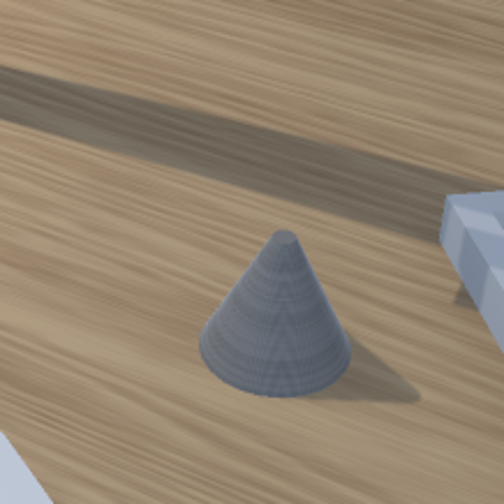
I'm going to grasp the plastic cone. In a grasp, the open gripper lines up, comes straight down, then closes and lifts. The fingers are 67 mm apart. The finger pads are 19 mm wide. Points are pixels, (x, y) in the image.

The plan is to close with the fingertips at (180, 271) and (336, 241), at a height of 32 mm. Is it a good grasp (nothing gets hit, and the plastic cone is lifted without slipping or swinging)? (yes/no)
no
